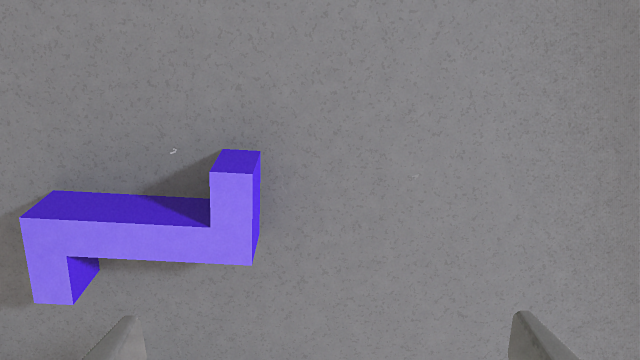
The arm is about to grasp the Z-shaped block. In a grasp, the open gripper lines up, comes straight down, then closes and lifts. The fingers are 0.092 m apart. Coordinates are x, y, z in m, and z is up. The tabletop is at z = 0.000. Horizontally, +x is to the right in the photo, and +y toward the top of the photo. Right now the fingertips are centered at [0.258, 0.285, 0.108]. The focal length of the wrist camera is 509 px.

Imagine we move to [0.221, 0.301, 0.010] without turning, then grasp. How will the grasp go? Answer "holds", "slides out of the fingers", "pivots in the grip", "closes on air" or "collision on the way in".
holds

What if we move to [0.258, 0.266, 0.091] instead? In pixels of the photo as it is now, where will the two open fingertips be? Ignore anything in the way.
[170, 352] and [481, 348]

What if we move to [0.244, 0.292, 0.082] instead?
[124, 261] and [436, 257]
